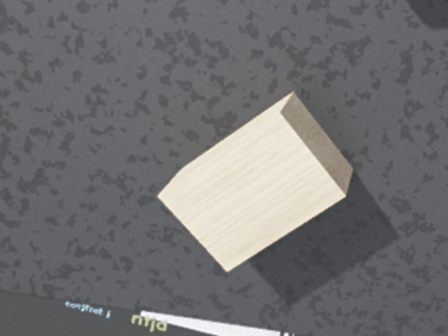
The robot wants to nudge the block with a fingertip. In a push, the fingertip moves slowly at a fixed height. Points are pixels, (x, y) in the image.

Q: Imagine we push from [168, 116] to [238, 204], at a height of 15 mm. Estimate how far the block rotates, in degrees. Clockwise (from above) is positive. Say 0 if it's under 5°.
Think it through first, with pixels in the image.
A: In the image, it goes mostly down.
The center of mass is at [260, 181].
The push's line passes left of the center of mass.
Pushing down, left of the center of mass, turns it counterclockwise.
Answer: -45
